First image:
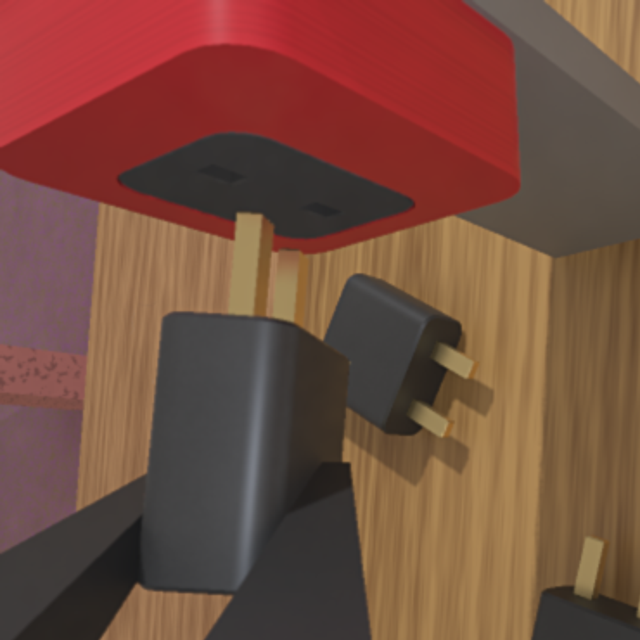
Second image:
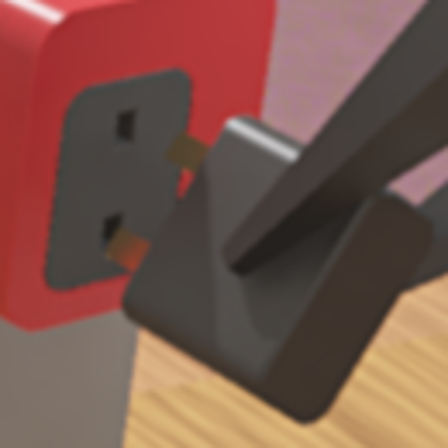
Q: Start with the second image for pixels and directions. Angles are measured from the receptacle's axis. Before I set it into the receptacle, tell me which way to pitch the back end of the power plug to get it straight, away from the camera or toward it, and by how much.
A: Away from the camera by 6.6°

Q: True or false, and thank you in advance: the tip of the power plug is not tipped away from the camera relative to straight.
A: False

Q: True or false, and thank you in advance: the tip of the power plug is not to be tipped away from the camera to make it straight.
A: True

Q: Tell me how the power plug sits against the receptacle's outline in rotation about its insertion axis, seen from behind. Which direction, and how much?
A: Clockwise, 33.2 degrees

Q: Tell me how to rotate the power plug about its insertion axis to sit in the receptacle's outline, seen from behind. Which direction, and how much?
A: Counterclockwise, 33.2 degrees
